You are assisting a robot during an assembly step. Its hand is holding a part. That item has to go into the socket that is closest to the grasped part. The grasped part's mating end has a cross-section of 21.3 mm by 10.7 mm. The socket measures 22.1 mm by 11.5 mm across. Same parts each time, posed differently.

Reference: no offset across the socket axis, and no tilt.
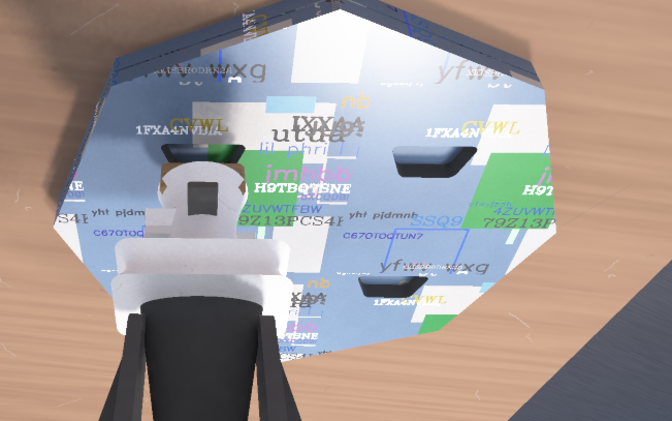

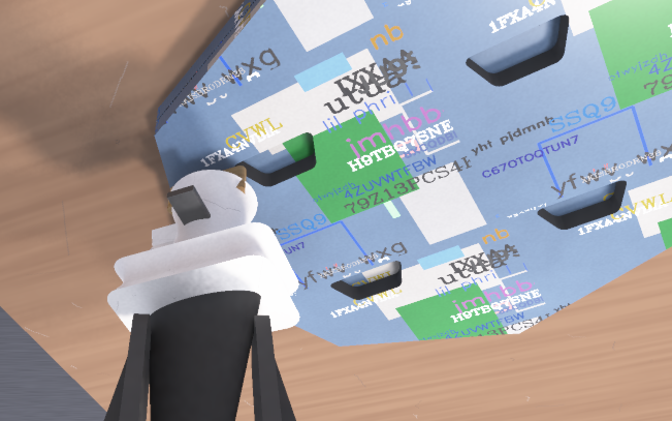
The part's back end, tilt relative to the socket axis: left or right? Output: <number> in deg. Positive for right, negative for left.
-2
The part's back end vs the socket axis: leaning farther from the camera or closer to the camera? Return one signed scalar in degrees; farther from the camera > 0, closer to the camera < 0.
-3
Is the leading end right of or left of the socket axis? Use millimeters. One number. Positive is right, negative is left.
-17.3
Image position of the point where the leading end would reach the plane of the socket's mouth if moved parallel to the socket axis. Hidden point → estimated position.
(214, 187)
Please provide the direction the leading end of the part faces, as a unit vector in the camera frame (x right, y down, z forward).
[0.08, -0.68, 0.73]
